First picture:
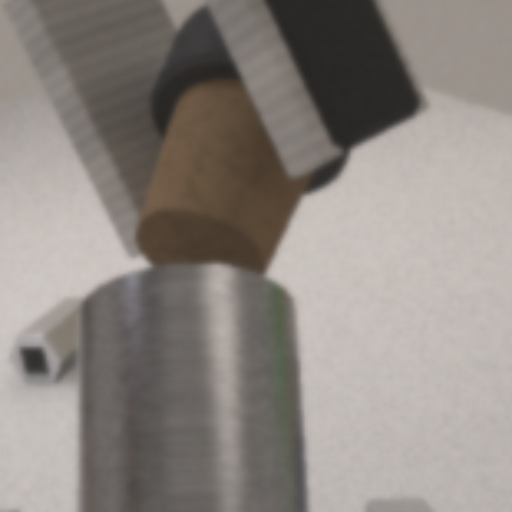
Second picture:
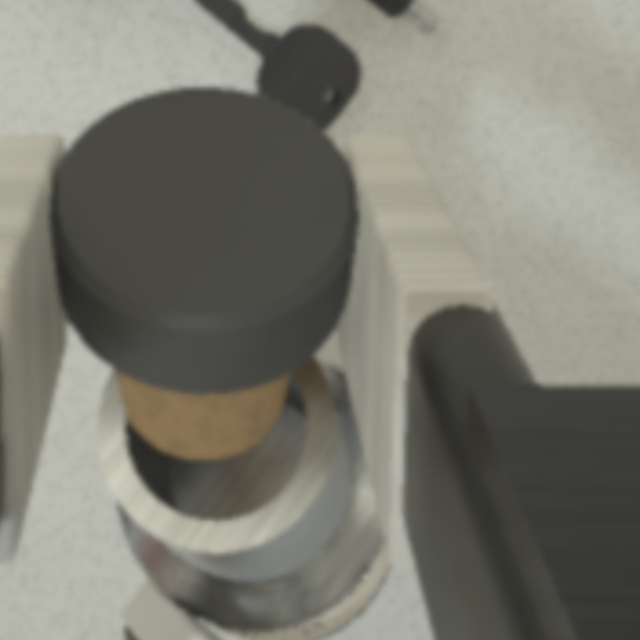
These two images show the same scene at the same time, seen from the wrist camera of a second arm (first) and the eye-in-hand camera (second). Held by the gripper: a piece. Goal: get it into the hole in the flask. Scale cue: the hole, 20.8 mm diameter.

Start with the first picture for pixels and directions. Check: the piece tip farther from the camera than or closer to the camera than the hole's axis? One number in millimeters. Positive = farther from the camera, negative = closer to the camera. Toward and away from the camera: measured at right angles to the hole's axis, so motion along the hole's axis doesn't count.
+1.5
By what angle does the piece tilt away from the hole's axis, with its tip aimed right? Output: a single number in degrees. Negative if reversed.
-19
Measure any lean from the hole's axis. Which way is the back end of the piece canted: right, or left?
It's canted right.
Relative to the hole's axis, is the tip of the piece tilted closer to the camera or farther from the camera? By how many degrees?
closer, 6°
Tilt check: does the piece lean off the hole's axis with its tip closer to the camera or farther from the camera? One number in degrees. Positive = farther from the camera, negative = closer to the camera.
-6
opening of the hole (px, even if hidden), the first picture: (187, 316)
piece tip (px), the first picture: (199, 254)
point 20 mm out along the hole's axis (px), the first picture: (183, 179)
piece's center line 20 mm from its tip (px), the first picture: (245, 138)
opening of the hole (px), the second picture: (215, 424)
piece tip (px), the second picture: (202, 384)
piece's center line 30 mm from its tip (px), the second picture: (203, 209)
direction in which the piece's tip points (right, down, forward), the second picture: [0.02, 0.72, 0.70]
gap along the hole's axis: 9.7 mm
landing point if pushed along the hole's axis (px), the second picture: (214, 402)
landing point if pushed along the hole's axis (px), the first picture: (202, 322)
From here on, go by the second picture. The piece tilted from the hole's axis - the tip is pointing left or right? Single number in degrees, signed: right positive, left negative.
-8
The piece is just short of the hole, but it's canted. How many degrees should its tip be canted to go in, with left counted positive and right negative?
-8°
